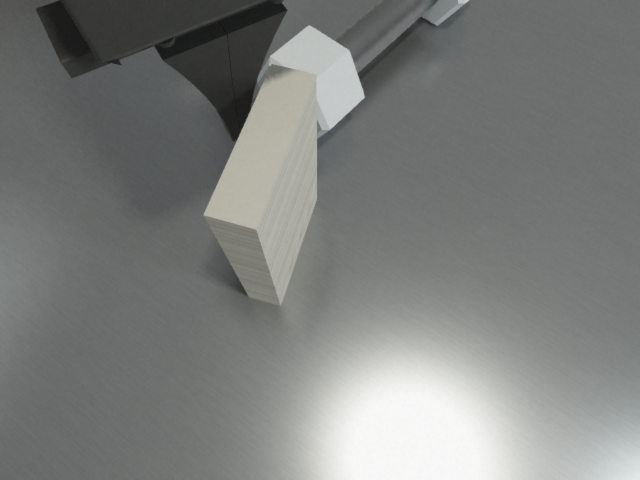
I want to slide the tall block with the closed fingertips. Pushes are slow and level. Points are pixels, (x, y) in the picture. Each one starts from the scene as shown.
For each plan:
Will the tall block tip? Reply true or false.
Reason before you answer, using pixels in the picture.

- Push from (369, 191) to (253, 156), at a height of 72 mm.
Center of mass: (277, 204)
The push is 72 mm up, and the edge of the base is 9 mm past the center of mass.
Tipping takes table friction over about 0.1, and most tables have more.
Answer: true

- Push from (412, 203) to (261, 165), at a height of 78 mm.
Center of mass: (277, 204)
The push is 78 mm up, and the edge of the base is 9 mm past the center of mass.
Tipping takes table friction over about 0.1, and most tables have more.
Answer: true
